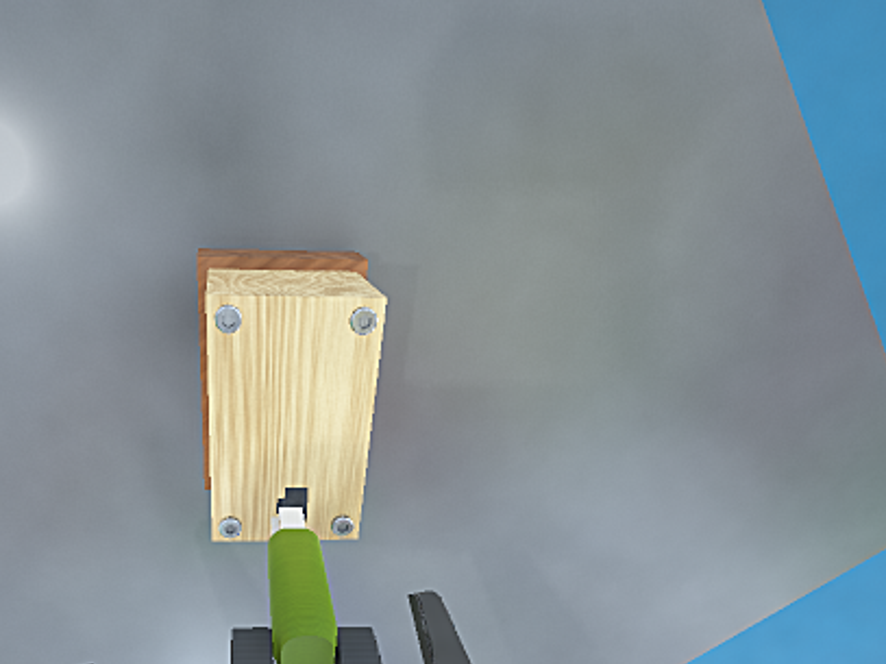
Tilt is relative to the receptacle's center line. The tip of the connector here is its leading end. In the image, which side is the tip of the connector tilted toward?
Right

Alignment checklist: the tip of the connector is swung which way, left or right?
right

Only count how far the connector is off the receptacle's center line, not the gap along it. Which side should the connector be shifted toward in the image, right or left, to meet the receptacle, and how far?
Right, 3 mm

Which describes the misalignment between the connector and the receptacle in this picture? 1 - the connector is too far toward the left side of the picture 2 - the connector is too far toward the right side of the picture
1

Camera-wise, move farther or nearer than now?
Nearer

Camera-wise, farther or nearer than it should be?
Farther
